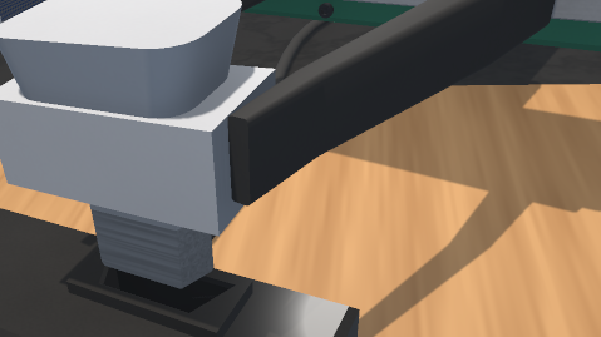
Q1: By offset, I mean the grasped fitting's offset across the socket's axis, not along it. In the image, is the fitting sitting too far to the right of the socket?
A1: No
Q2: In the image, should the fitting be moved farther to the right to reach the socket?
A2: Yes
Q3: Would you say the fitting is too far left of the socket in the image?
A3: Yes
